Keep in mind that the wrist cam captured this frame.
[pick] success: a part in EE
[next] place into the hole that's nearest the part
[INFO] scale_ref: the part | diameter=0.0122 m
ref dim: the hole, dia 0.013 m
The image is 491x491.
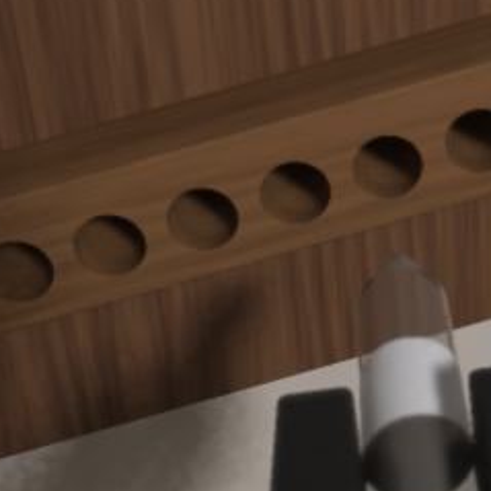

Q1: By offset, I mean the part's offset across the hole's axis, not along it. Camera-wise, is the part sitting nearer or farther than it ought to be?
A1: nearer
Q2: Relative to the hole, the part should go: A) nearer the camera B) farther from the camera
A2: B
